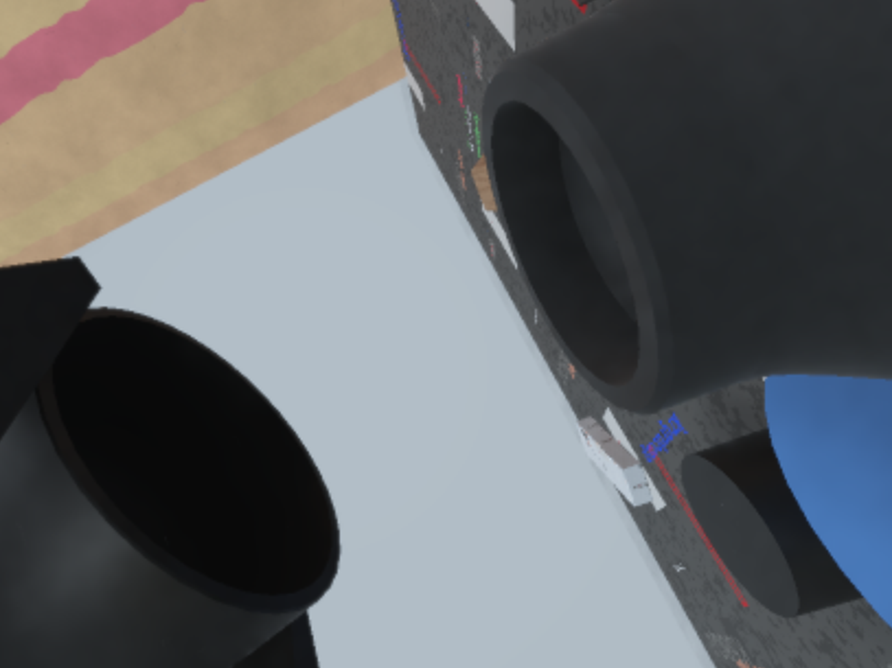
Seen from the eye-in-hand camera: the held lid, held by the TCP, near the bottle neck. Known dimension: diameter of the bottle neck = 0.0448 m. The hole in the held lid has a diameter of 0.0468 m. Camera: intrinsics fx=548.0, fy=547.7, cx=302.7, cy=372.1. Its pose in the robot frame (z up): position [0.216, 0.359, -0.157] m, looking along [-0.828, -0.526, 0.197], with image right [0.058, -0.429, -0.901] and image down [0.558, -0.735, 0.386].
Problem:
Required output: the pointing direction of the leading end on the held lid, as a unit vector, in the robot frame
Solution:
[-0.08, 0.35, -0.93]

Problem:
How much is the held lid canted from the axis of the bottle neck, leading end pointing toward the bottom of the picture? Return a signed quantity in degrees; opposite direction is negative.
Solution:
-20

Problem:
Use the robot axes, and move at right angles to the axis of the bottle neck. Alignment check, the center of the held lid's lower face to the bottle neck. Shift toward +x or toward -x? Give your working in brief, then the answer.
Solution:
Move toward the bottom of the picture ≈ -5.2 mm, along [0.55, -0.84, 0.00]
Move further from the camera ≈ 1.6 mm, along [-0.84, -0.55, 0.00]
x: -5.2 × 0.55 + 1.6 × -0.84 = -4.2 mm
So: -x

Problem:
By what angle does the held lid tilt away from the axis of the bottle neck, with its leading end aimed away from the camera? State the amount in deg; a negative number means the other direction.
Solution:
-7

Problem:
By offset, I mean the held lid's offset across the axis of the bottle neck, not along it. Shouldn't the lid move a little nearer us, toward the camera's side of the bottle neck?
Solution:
No

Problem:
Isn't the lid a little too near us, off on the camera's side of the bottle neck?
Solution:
Yes
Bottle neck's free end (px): [554, 249]
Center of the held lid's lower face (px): [212, 438]
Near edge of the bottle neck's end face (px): [620, 211]
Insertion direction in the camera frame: [0.90, -0.39, -0.20]
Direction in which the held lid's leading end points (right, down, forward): [0.69, -0.66, -0.30]
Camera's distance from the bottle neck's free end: 7.6 cm

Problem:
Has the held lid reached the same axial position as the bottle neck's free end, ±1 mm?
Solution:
No
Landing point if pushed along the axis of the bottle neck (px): [574, 287]
